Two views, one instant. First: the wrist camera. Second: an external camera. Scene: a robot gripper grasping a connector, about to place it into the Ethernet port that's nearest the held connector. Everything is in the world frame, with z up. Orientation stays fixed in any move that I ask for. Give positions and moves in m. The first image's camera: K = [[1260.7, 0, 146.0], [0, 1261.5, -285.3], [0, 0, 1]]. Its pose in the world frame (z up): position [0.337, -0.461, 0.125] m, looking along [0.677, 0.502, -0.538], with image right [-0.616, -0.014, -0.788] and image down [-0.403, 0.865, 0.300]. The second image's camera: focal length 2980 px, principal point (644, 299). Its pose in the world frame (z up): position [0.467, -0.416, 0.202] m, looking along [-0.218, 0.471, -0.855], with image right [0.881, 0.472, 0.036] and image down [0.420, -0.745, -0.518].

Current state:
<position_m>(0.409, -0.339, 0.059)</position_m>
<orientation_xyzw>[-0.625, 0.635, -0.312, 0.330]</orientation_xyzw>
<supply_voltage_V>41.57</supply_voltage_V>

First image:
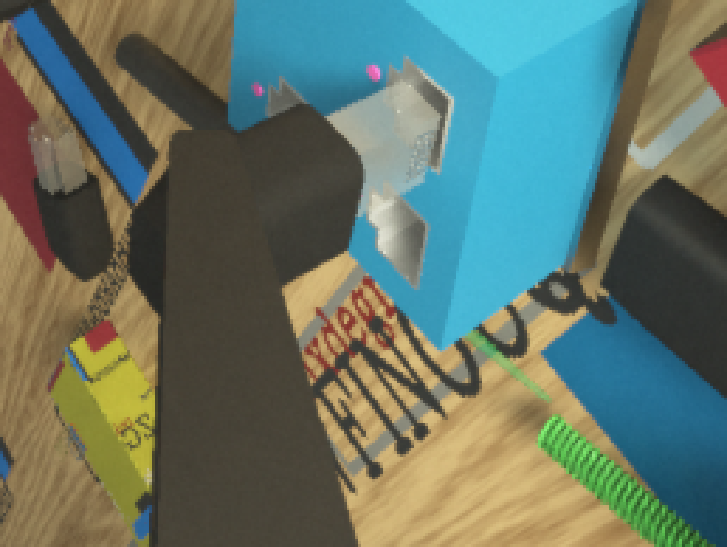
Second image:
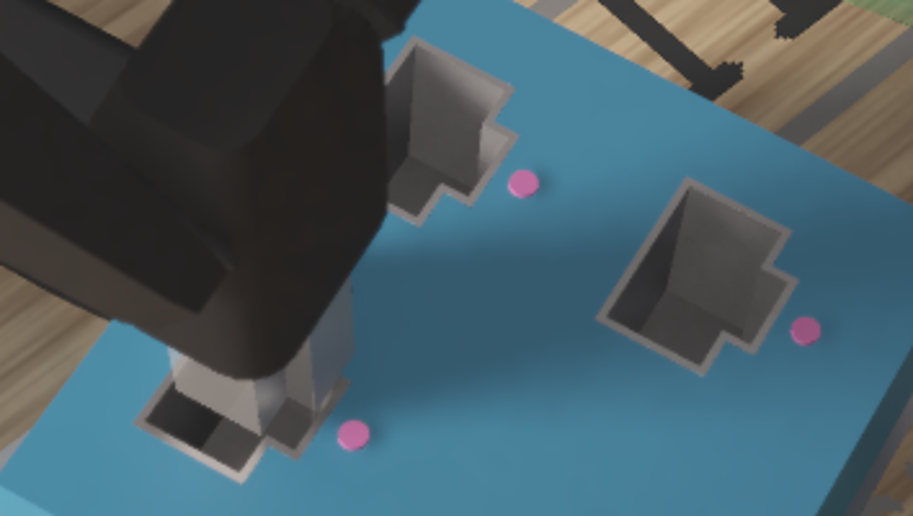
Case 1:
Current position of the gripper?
(0.409, -0.339, 0.059)
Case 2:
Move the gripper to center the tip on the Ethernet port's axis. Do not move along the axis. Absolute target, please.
(0.409, -0.342, 0.059)
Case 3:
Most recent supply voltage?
41.57 V
